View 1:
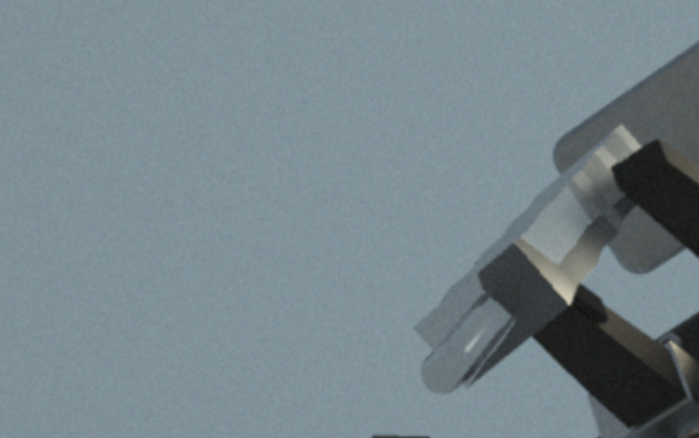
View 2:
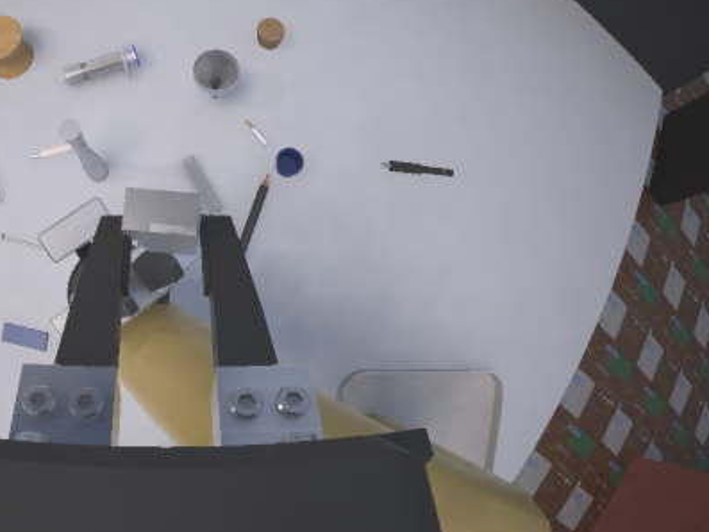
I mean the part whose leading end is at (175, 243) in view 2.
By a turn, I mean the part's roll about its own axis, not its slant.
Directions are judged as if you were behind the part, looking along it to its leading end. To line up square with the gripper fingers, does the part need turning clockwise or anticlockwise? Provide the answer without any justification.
anticlockwise
